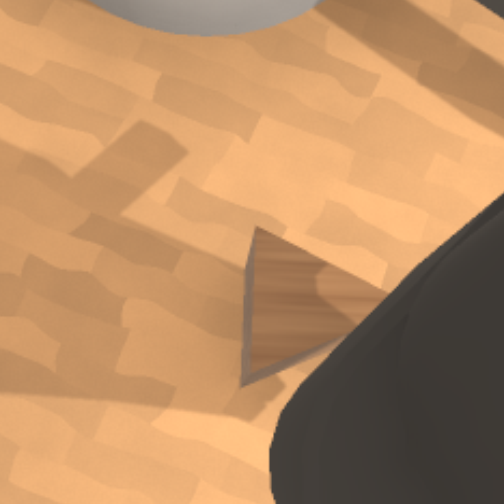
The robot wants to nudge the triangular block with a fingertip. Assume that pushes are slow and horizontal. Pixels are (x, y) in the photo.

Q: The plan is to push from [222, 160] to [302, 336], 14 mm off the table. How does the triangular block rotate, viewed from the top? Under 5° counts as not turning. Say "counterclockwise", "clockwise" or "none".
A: counterclockwise
